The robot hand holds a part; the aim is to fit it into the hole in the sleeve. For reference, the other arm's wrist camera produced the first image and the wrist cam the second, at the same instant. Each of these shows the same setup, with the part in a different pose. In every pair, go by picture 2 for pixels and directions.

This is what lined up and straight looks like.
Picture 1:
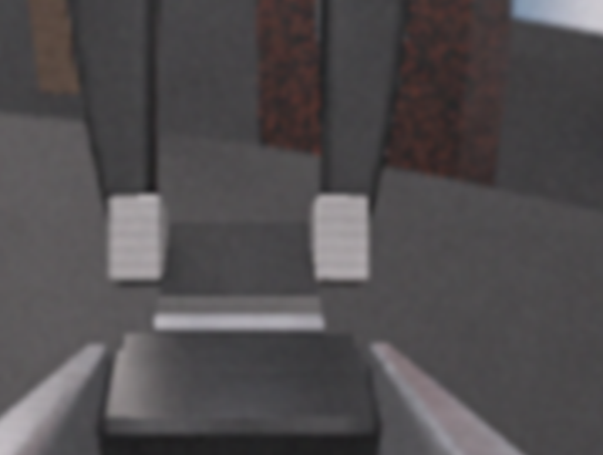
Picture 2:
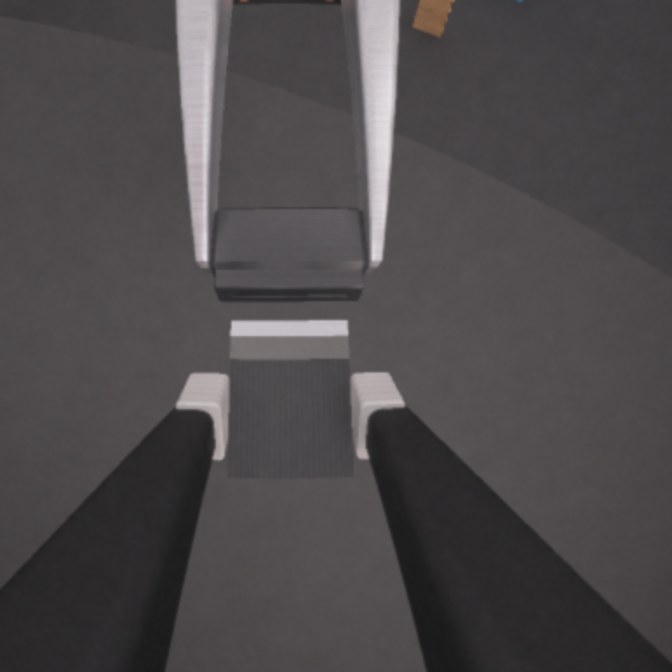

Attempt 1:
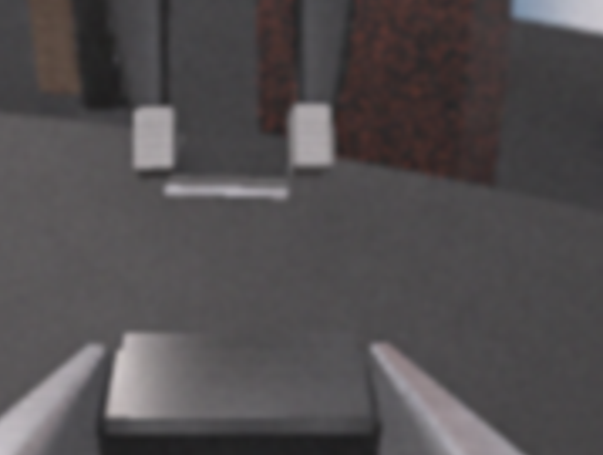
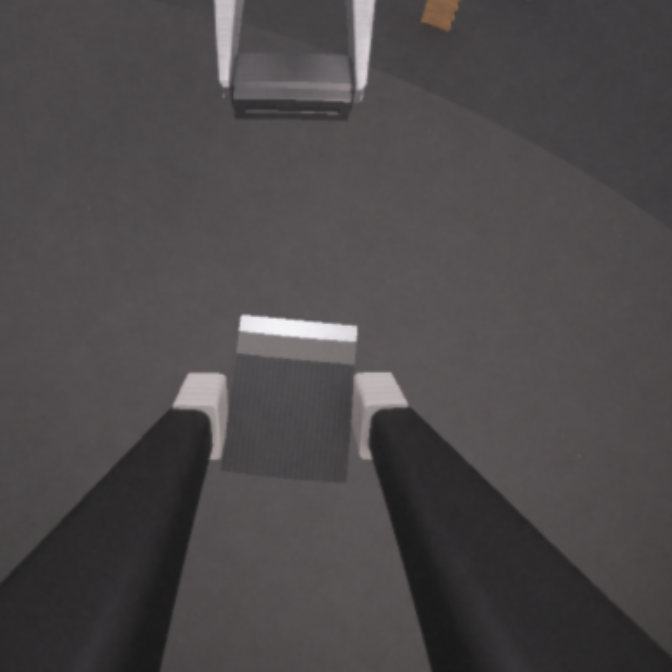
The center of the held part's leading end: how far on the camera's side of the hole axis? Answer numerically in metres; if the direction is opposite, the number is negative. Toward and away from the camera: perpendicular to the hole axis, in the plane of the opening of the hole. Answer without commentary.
-0.005
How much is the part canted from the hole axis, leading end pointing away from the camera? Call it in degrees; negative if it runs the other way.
0
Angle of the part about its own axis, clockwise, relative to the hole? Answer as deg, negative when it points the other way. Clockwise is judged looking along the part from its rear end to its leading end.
0
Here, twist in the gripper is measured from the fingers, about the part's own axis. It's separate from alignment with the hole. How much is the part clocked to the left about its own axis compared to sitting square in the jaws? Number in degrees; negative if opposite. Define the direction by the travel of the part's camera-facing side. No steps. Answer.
0
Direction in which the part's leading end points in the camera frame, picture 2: [0.10, -0.89, 0.44]
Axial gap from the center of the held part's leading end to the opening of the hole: 0.070 m

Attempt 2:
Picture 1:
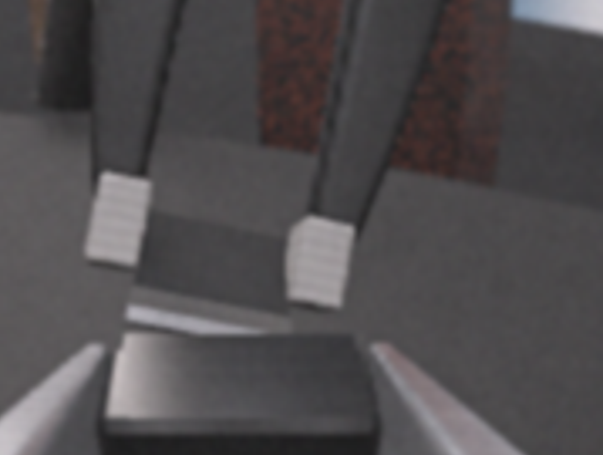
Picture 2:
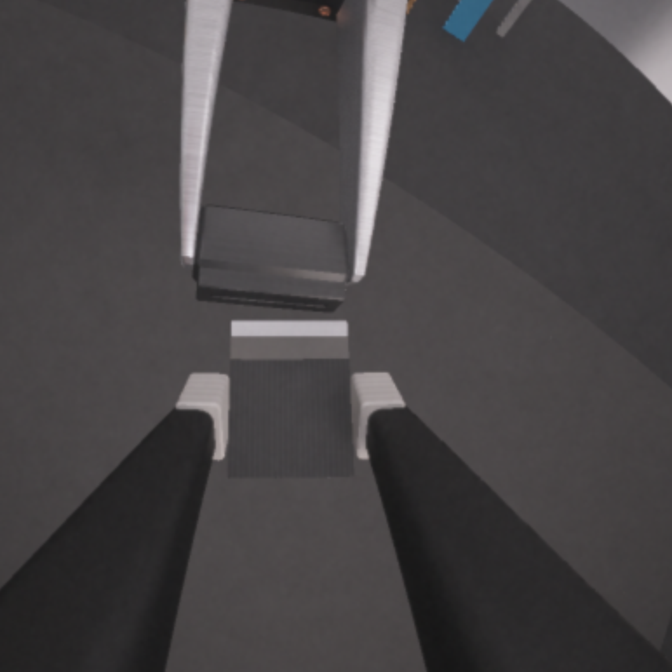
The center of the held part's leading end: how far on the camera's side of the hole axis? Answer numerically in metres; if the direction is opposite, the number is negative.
-0.001
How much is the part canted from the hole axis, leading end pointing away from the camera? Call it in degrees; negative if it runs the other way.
1
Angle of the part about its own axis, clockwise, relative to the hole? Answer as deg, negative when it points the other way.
-14
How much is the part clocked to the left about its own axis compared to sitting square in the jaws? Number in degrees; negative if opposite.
0
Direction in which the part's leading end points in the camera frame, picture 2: [-0.01, -0.88, 0.48]
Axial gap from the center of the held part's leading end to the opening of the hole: 0.005 m

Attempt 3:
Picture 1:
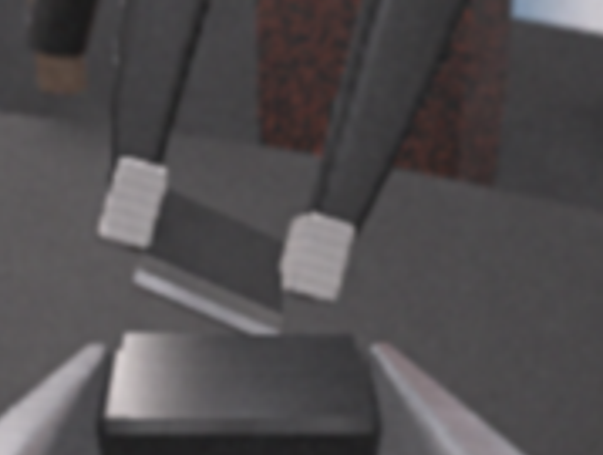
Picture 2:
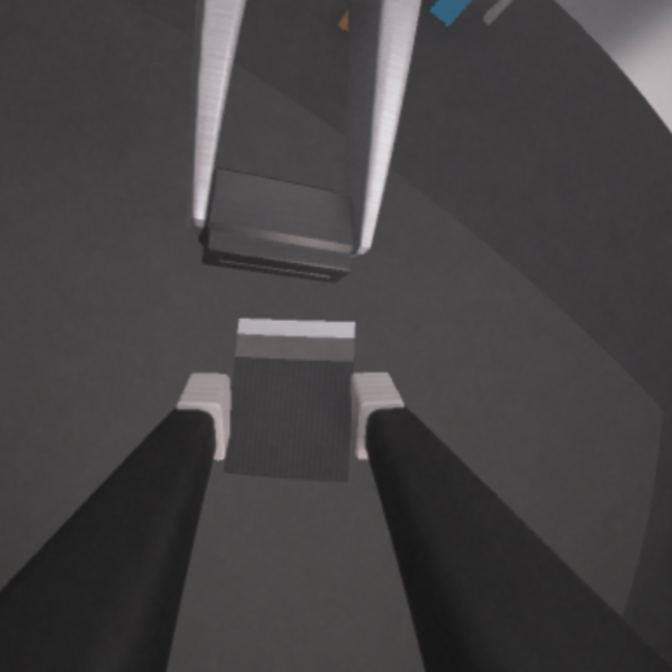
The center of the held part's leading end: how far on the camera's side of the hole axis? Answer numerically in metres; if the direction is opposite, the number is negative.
-0.003
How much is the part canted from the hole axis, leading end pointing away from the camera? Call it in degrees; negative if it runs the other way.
1
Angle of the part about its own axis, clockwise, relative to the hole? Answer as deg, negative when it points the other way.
-26
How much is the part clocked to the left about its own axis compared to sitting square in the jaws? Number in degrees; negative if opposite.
7
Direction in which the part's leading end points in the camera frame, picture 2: [0.08, -0.91, 0.42]
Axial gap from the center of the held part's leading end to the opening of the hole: 0.013 m
